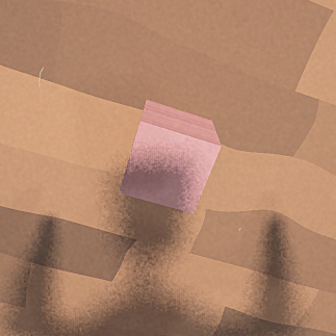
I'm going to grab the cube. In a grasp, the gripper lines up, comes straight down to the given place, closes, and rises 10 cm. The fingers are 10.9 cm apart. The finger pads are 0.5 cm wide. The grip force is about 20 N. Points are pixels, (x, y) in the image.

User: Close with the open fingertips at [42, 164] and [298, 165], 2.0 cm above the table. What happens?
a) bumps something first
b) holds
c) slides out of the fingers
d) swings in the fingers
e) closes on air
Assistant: b
